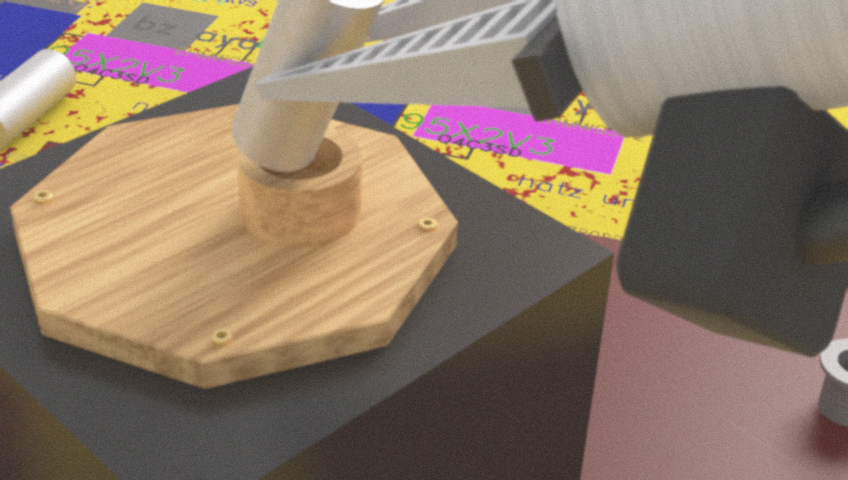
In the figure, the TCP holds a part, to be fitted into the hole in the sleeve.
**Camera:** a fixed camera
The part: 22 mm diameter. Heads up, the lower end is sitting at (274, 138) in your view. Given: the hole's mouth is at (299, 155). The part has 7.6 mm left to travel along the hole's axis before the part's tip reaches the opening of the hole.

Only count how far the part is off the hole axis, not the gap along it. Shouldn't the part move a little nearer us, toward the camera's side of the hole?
No
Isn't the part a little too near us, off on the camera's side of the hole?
Yes
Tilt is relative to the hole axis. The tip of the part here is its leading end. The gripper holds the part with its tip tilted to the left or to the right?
The tip is tilted to the left.
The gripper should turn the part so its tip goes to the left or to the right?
So the tip goes to the right.
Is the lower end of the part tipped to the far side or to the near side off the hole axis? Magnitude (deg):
13.3° to the far side
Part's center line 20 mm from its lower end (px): (297, 81)
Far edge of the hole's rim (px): (298, 133)
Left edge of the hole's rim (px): (255, 156)
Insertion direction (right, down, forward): [-0.04, 0.81, 0.59]
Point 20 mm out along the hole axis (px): (297, 87)
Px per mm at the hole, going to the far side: 2.1
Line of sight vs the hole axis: 57.3°
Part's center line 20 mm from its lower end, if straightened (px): (271, 67)
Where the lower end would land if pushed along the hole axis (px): (275, 164)
